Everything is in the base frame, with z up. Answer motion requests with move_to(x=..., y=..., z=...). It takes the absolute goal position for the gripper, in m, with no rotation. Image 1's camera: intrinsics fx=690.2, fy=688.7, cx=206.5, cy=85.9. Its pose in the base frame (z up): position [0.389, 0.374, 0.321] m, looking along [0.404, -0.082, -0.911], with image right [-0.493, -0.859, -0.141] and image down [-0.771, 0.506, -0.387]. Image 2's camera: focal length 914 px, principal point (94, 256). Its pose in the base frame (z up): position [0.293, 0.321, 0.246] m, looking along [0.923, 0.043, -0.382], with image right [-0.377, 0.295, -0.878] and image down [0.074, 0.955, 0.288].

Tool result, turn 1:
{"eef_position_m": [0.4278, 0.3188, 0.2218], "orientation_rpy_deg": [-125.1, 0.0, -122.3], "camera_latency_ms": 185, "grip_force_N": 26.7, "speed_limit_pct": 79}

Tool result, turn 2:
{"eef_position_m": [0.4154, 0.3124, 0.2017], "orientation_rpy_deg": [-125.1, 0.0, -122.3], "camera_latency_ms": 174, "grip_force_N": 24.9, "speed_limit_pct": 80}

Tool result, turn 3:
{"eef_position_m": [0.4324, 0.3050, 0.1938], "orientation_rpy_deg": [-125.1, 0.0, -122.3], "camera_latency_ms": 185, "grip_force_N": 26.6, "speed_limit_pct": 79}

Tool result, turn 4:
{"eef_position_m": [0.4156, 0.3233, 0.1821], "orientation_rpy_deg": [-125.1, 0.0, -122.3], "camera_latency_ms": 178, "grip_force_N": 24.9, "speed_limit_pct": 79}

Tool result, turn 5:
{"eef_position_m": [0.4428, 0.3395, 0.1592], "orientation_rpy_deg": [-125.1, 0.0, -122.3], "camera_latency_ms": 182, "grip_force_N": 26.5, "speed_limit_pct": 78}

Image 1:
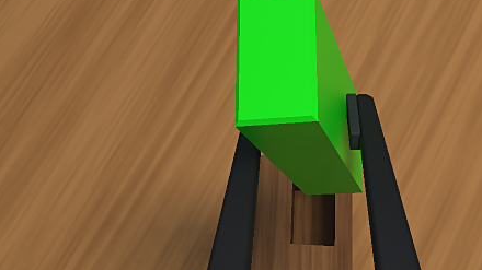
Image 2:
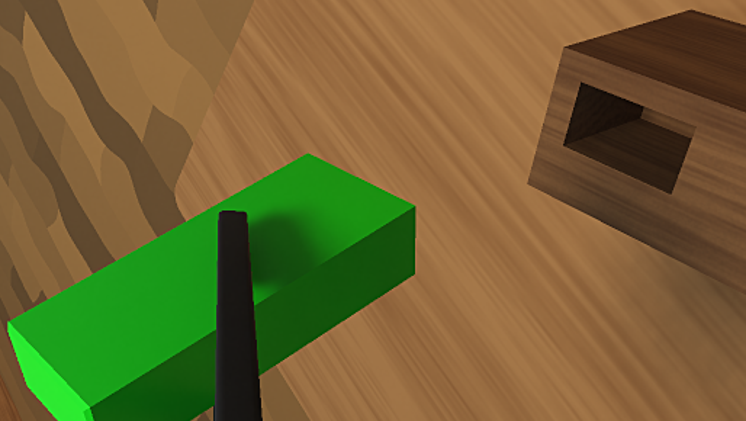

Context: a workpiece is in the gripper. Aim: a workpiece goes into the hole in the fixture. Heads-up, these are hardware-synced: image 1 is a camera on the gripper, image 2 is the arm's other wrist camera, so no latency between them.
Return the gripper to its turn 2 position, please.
move_to(x=0.4154, y=0.3124, z=0.2017)
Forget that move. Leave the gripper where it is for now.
move_to(x=0.4428, y=0.3395, z=0.1592)
